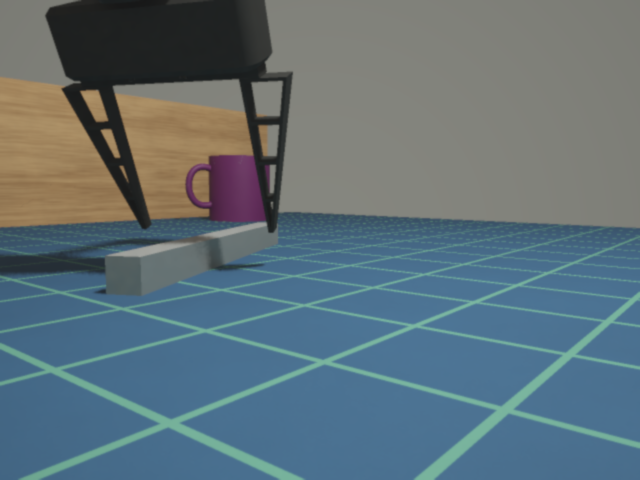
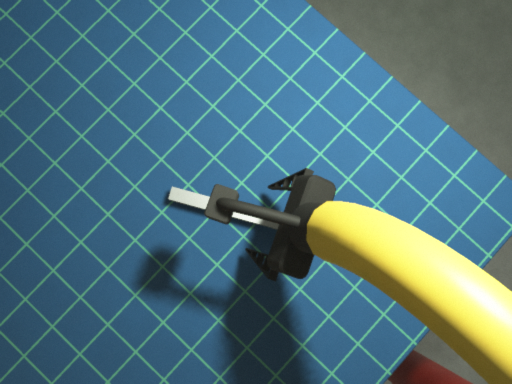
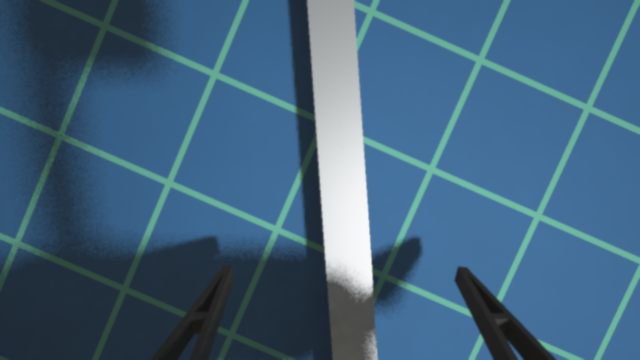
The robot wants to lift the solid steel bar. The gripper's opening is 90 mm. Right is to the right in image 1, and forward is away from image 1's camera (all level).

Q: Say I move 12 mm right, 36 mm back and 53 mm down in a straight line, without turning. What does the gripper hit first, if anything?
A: The table
